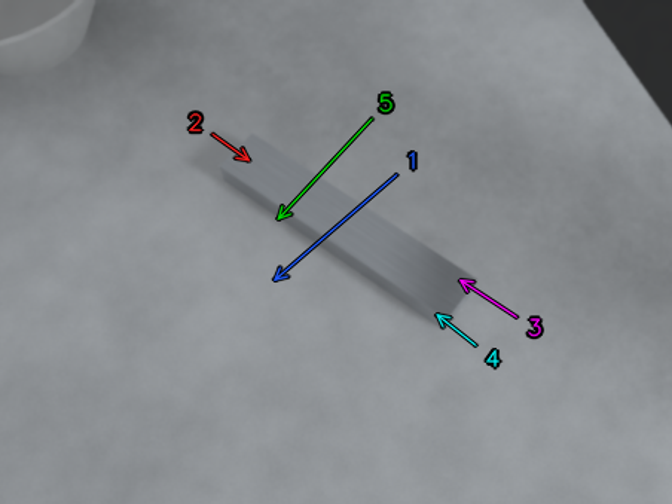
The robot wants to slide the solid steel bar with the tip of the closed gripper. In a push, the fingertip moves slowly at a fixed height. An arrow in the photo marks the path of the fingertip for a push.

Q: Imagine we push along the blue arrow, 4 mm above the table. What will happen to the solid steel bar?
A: It slides, and turns counterclockwise by about 40° (seen from above).
